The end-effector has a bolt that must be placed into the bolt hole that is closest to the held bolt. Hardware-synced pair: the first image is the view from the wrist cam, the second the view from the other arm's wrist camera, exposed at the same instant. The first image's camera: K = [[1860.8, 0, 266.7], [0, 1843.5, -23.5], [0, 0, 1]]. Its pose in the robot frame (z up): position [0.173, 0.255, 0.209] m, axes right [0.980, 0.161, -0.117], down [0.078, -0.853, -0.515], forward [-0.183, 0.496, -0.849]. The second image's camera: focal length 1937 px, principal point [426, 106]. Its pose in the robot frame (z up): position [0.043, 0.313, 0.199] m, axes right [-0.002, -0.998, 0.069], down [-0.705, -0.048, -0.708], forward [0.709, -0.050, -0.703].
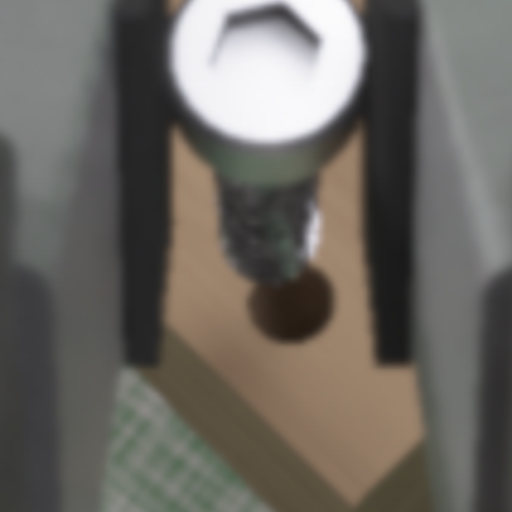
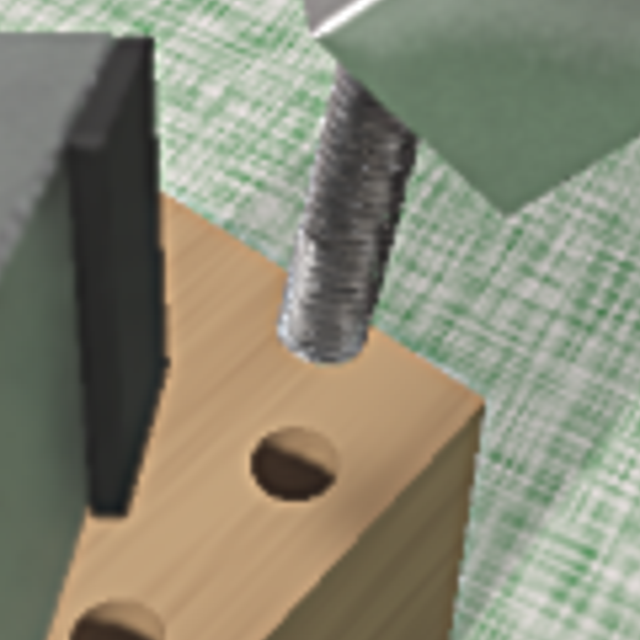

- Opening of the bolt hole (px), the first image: [291, 302]

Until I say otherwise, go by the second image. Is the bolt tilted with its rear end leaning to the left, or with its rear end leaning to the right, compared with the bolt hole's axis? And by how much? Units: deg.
Right, 8.3°

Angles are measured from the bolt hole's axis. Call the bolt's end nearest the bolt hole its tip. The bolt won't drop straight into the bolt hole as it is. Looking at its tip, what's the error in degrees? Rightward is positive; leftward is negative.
-8.3°
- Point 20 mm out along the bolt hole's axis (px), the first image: [265, 213]
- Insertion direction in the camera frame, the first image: [0.12, 0.52, 0.85]

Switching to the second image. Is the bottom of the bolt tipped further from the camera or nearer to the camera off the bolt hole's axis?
Nearer
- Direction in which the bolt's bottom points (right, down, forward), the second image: [-0.21, 0.79, 0.58]
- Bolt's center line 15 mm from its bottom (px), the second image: [354, 201]
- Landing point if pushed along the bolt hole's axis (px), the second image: [314, 462]
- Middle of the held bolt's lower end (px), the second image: [320, 335]
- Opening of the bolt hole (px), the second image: [295, 464]
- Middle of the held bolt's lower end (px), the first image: [267, 240]
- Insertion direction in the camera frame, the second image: [-0.07, 0.71, 0.70]
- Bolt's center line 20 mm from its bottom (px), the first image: [267, 174]

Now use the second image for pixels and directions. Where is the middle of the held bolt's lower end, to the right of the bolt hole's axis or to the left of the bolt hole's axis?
Right

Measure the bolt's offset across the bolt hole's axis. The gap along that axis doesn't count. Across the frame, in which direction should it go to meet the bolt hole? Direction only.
left
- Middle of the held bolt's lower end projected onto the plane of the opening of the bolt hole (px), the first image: [291, 320]
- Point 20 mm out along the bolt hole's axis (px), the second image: [300, 327]
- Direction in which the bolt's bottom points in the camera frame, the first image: [0.00, 0.37, 0.93]
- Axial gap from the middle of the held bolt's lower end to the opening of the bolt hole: 18.7 mm
